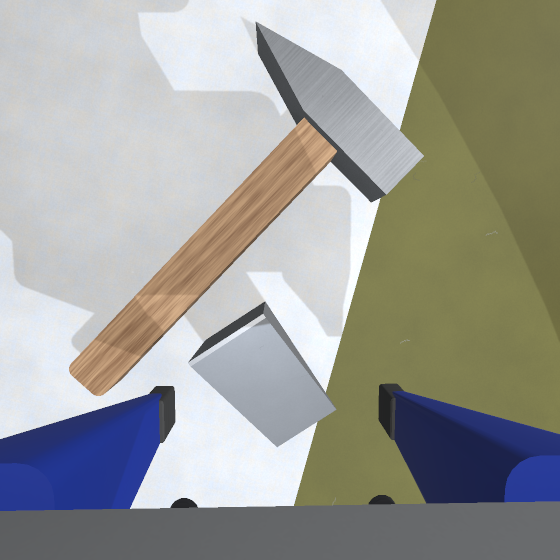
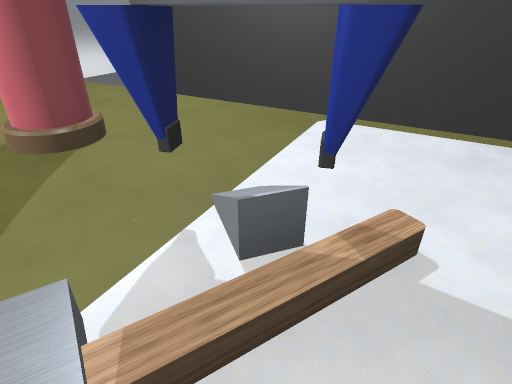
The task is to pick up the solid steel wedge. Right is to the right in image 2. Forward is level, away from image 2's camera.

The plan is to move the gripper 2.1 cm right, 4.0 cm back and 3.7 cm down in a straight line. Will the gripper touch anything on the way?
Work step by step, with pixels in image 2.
Path of the gripper's tip: [244, 154] to [285, 253]
Height above the table: 4.6 cm to 0.9 cm
After 4.5 cm, a finger hits the hammer at [358, 249].
Answer: Yes
